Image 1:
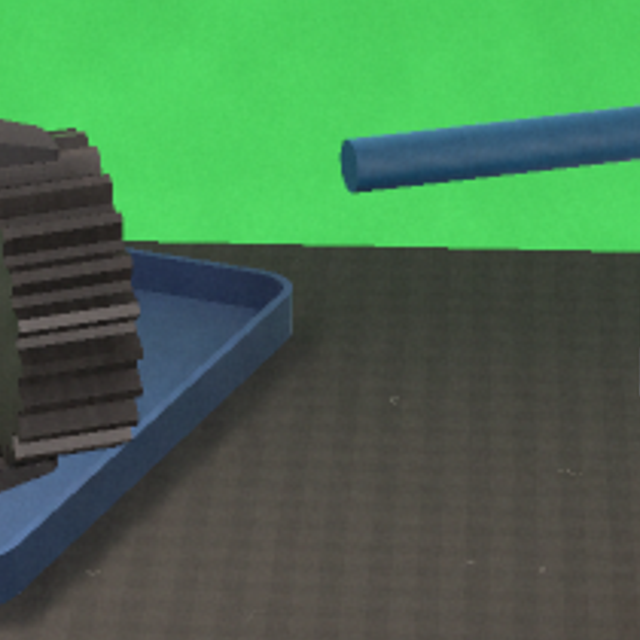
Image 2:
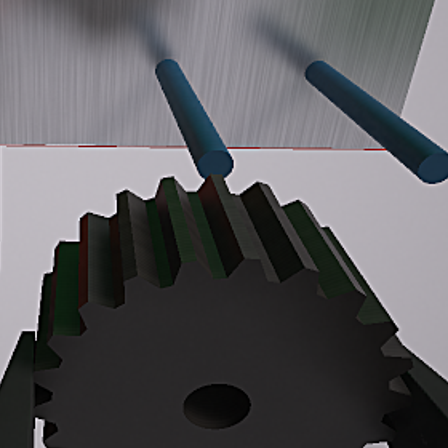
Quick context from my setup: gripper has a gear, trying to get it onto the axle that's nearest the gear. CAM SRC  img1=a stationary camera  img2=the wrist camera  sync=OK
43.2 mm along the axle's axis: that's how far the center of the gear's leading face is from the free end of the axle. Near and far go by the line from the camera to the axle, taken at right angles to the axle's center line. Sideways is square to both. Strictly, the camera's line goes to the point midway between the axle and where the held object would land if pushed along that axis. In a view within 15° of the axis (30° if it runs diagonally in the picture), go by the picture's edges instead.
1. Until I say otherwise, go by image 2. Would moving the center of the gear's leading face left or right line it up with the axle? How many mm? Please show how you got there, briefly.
Leading end at (191, 303), axle at (215, 165)
Gap along the axis ≈ 43.2 mm
Pushed straight on, it lands at (153, 172)
Its miss has a component of 59.8 px left
Scale that way ≈ 4.12 px/mm
Offset = 59.8 / 4.12 = 14.5 mm
Answer: right, 14.5 mm
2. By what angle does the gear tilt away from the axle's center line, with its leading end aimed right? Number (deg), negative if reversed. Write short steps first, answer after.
Leading end at (191, 303)
10 mm back along its center line: (203, 351)
If it were straight, that would be at (205, 351)
The difference has a component of 1.9 px left
At about 6.47 px/mm, that's 1.9 / 6.47 = 0.3 mm
Its rear end leans asin(0.3 / 10) = 2° that way, so its leading end points right
Answer: 2
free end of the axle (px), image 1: (349, 166)
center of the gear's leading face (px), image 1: (97, 286)
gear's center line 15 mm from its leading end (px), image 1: (7, 300)
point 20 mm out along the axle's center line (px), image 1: (231, 180)
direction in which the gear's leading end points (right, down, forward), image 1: [0.98, -0.14, 0.16]
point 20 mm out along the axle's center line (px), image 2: (239, 214)
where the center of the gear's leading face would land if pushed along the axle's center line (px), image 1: (352, 256)
